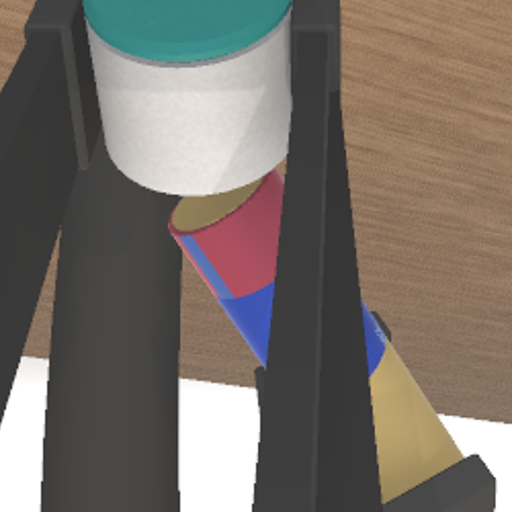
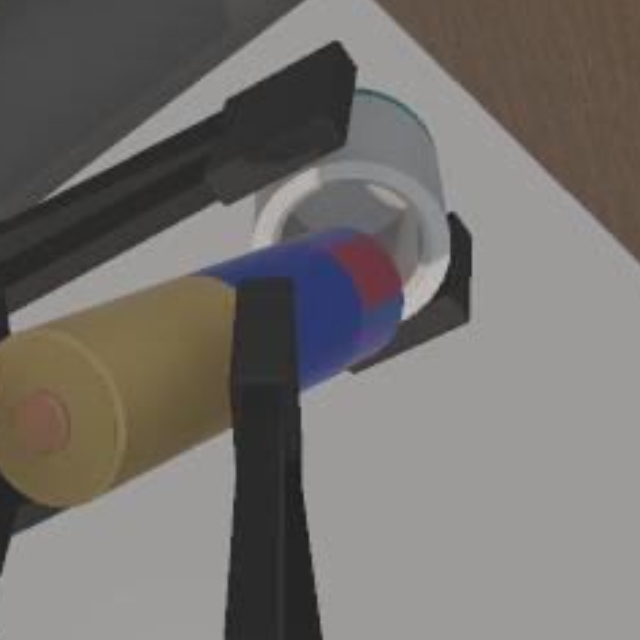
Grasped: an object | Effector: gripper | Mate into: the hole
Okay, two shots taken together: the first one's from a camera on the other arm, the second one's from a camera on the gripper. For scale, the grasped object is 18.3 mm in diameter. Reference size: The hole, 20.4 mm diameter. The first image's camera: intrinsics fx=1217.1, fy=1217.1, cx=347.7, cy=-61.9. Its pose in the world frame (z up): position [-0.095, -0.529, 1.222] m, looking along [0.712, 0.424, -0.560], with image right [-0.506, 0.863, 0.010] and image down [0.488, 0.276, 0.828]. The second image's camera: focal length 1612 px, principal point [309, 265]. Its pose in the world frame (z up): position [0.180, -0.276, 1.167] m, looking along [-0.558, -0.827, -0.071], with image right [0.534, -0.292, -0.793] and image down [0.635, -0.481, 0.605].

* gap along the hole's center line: 13 mm
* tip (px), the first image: [218, 192]
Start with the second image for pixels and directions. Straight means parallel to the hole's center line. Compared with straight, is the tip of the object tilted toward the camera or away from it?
The tip is tilted 20° away from the camera.
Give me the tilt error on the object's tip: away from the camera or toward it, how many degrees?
Away from the camera, 20°
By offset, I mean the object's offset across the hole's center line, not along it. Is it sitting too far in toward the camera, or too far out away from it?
Too far in toward the camera
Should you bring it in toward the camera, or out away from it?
Out away from it
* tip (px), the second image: [342, 293]
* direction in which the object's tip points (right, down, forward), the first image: [-0.49, -0.83, -0.27]
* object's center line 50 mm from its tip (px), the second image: [131, 383]
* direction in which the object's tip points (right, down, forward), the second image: [0.47, -0.18, 0.87]
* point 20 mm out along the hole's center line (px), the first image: [212, 219]
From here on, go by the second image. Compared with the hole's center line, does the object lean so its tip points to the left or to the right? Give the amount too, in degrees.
right, 27°
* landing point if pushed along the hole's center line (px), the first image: [212, 128]
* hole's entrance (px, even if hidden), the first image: [202, 124]
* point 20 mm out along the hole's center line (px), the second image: [355, 325]
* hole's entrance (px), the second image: [351, 250]
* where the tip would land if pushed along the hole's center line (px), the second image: [340, 244]
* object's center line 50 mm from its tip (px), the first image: [379, 431]
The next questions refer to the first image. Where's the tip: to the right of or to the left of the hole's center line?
right
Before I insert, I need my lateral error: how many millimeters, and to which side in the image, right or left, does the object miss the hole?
1 mm, right
